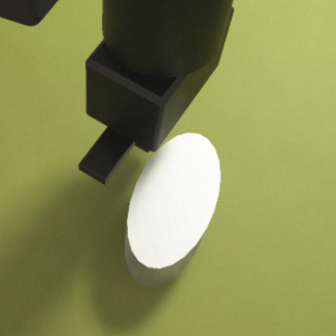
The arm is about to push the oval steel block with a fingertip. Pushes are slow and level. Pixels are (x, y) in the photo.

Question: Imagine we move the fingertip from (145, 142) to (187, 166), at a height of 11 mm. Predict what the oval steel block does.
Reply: It slides, and turns clockwise by about 25° (seen from above).

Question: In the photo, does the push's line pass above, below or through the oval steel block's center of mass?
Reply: Above it

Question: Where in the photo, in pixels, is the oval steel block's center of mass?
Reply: (171, 209)

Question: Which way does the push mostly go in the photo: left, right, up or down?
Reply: right
